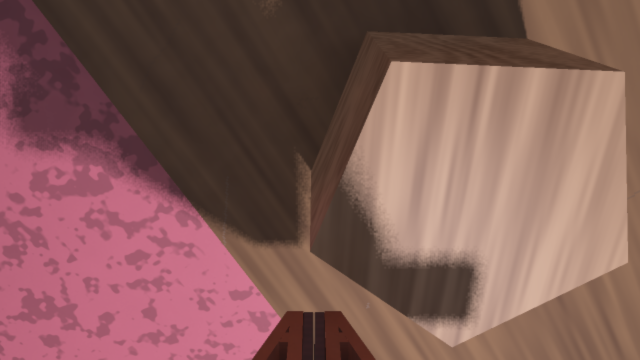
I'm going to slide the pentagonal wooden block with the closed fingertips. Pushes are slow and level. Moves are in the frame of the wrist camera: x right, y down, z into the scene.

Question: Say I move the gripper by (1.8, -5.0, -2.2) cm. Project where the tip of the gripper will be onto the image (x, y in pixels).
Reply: (402, 122)

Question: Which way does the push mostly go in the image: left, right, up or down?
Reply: up

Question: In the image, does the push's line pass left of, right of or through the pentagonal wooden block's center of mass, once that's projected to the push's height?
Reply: Left of it

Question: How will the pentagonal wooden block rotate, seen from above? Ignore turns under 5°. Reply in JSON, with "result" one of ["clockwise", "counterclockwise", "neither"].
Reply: {"result": "clockwise"}
